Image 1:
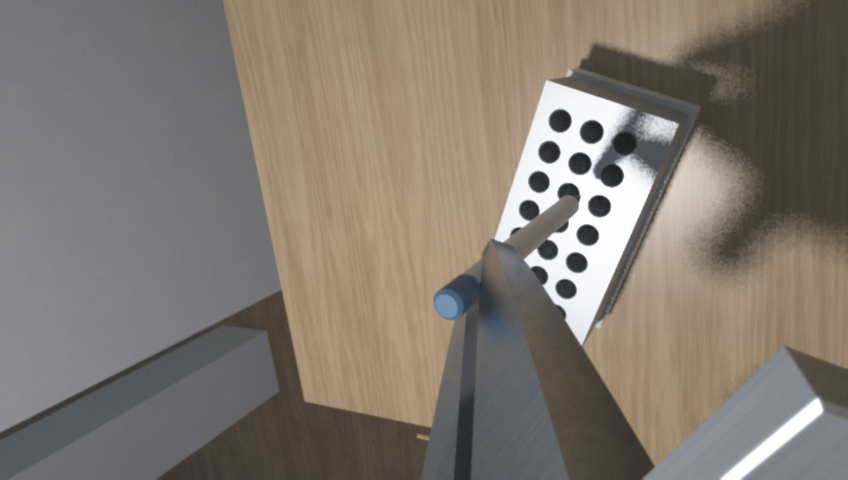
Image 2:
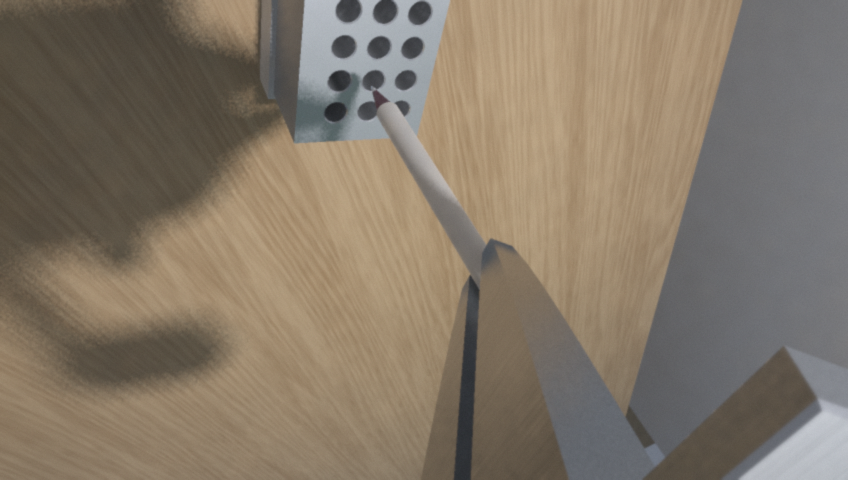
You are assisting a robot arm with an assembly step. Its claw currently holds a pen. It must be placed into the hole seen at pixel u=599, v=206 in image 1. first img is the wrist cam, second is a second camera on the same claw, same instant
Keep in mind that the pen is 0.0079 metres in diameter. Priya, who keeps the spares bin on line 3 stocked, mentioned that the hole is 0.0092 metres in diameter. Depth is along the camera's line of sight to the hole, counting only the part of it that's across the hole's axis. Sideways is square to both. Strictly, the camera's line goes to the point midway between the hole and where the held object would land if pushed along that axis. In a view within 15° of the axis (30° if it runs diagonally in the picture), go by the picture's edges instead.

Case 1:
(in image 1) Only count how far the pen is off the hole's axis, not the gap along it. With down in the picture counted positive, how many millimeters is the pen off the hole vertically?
-7.7 mm
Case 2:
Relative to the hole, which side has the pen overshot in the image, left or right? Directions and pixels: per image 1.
Left
